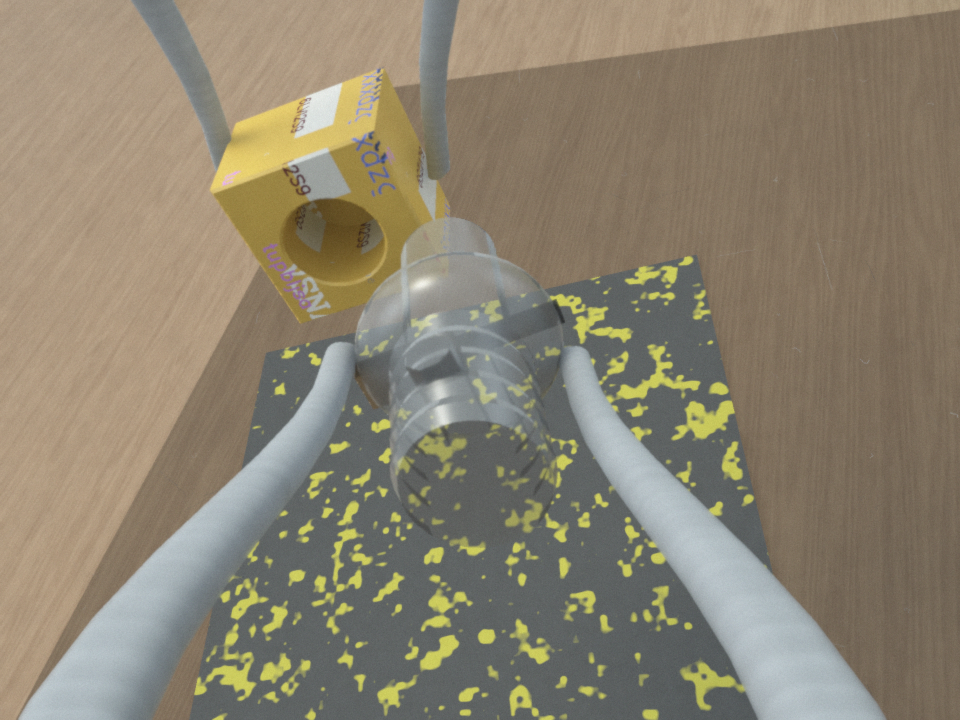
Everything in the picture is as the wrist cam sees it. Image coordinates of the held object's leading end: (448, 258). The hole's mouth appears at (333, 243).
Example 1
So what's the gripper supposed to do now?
Tilt the held object's back end 3.3° left and 6.9° to the far side, pivoting on its tip. Move the held object 25 mm left and 7 mm to the far side. Then guide it straight in.
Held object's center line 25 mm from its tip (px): (456, 324)
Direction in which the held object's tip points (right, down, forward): [-0.09, -0.59, 0.80]
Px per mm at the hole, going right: 4.6
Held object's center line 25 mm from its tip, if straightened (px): (447, 336)
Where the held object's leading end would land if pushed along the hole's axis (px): (449, 229)
